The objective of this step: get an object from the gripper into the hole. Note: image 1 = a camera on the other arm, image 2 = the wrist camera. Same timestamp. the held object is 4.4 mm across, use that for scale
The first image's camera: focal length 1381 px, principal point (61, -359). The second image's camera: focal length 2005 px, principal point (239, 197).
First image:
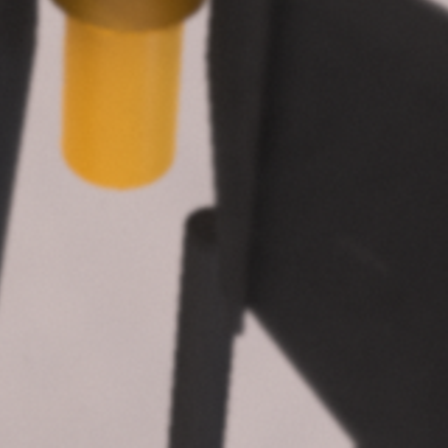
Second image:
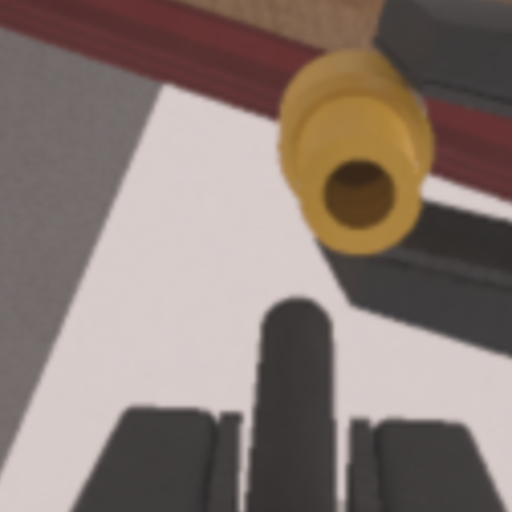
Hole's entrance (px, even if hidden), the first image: (118, 146)
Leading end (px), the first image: (214, 224)
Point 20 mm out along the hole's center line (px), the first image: (107, 360)
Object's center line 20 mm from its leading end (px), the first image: (197, 422)
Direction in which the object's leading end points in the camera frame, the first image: [0.02, -0.92, -0.39]
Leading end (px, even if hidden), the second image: (297, 329)
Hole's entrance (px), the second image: (359, 194)
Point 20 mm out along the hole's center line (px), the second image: (367, 282)
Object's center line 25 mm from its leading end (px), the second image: (291, 486)
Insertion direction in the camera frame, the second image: [0.04, -0.23, 0.97]
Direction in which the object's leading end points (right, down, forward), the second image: [0.04, -0.23, 0.97]
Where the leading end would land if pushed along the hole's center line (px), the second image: (298, 290)
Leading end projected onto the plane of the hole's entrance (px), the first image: (222, 133)
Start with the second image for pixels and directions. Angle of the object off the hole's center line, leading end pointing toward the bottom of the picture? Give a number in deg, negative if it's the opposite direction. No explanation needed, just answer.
0
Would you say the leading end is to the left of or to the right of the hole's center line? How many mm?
Left, 3.8 mm
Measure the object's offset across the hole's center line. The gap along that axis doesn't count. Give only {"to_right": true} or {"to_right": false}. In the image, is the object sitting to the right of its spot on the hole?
{"to_right": false}
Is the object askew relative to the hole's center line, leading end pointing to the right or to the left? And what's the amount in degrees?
0 deg
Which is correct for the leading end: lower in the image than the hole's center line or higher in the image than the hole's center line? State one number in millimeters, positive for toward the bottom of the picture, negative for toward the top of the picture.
+6.3
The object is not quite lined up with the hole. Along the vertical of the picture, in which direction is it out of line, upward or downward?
Downward
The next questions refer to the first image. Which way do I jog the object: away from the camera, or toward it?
toward
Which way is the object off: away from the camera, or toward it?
away
